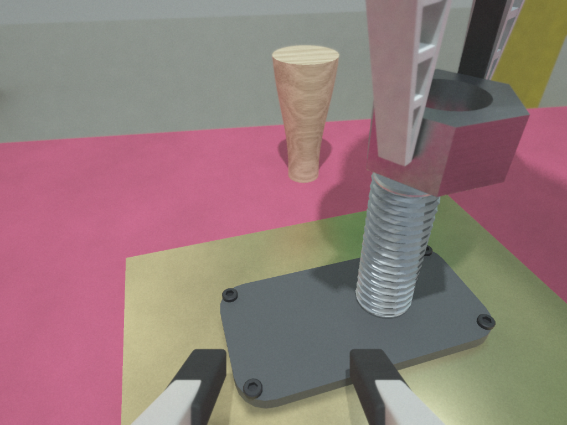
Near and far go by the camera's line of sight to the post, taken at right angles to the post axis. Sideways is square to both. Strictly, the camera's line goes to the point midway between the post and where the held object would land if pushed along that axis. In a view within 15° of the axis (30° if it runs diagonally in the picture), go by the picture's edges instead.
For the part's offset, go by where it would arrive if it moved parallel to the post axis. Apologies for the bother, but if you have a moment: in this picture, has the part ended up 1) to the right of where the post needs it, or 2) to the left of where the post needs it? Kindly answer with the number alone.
1
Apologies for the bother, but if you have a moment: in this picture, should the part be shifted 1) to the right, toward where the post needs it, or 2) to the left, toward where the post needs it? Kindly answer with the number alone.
2
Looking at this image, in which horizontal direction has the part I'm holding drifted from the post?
To the right.
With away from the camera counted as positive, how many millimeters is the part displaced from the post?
-2.2 mm
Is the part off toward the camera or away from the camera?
toward the camera
